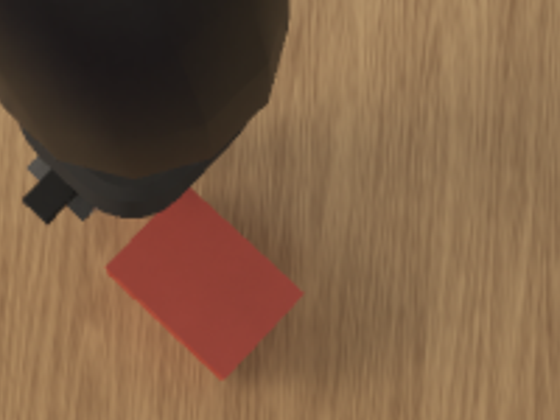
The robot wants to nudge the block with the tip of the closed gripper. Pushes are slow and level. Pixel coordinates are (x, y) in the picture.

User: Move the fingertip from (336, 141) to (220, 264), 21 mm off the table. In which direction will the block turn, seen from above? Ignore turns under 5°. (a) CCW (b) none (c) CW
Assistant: b
